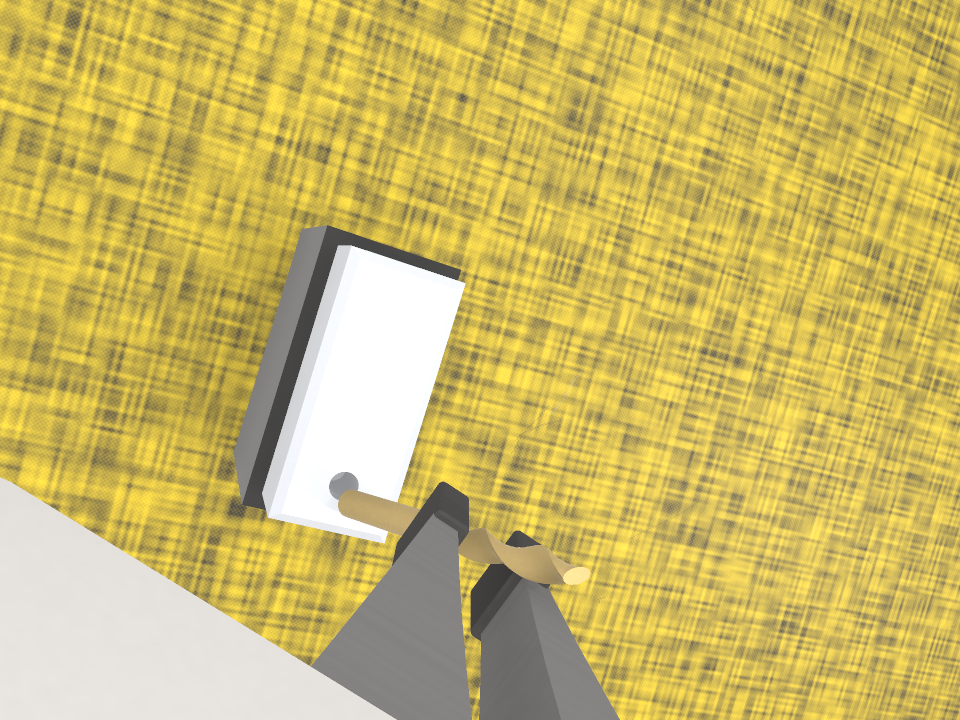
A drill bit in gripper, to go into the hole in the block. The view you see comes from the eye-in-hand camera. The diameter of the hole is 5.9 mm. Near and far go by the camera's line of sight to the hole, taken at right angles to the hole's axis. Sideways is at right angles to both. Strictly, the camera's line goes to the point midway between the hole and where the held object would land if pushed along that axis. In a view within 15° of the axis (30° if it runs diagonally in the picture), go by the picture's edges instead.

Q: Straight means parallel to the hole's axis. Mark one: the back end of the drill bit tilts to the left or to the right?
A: right
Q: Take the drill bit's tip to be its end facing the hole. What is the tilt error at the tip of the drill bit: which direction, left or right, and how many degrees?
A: Left, 21°
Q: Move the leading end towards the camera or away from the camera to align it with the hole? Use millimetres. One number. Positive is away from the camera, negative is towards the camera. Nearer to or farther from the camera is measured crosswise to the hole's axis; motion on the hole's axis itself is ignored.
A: -3.1
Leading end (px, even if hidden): (348, 502)
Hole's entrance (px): (343, 486)
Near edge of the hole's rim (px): (336, 473)
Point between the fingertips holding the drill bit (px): (469, 545)
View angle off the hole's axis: 18 degrees
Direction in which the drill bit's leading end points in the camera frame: [-0.62, -0.04, 0.78]
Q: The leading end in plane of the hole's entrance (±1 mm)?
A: Yes
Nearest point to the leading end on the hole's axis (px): (344, 487)
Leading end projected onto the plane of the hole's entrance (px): (348, 501)
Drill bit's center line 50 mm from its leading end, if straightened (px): (404, 599)
